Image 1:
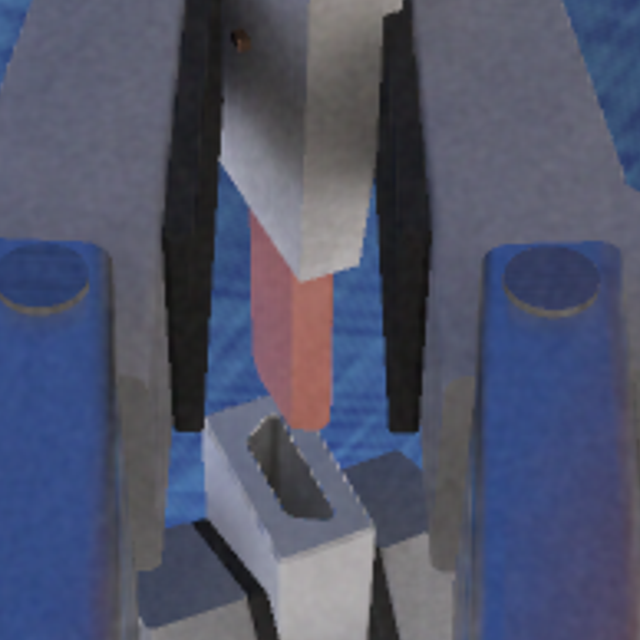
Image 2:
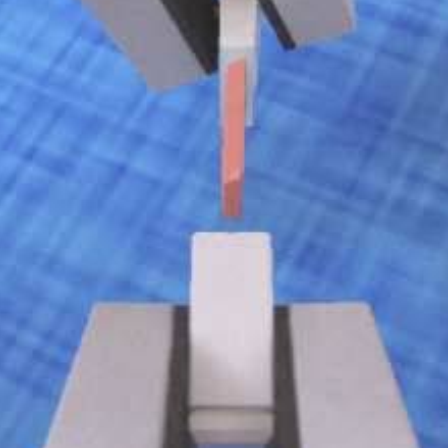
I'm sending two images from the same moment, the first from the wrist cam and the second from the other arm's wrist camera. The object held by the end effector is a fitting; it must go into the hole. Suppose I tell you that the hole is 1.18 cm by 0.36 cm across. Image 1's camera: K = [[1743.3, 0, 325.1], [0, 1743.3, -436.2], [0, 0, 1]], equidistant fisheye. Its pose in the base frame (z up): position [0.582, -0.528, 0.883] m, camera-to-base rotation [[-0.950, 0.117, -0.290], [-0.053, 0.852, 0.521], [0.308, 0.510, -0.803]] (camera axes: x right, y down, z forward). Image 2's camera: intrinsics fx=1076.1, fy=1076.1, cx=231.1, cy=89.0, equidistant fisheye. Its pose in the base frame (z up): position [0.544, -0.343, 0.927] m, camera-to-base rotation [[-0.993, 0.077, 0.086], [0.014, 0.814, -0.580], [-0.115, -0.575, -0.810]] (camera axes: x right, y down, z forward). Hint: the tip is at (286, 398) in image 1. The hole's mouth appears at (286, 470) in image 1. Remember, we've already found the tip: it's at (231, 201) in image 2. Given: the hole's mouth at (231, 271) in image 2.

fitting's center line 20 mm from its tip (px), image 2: (236, 88)

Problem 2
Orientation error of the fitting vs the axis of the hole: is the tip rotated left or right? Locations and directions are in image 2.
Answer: left

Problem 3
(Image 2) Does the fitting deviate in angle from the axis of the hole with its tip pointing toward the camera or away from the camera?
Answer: toward

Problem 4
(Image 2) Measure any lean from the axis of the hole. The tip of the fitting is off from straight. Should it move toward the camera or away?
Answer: away
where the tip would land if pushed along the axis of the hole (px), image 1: (286, 470)
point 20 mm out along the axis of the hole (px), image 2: (231, 138)

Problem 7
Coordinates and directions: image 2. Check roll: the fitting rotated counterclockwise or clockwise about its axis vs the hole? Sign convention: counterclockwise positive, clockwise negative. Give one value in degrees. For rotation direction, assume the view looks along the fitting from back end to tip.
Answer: 0.0
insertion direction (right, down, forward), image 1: [-0.02, 0.91, 0.42]
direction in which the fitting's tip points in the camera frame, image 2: [-0.03, 0.68, -0.73]
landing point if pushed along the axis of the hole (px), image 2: (231, 271)
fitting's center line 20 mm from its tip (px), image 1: (286, 212)
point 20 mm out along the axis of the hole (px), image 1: (286, 320)

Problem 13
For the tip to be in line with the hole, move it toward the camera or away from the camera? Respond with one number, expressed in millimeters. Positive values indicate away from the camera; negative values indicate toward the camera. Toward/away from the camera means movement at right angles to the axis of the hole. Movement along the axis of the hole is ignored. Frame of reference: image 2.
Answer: 0.0
